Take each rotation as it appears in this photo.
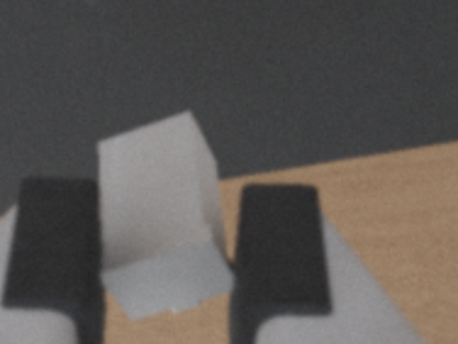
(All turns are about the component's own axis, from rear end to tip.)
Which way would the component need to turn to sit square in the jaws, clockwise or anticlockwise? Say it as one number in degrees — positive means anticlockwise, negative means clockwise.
-23

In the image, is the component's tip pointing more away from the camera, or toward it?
away

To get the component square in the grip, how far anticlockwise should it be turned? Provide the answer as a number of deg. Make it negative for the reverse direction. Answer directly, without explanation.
-23
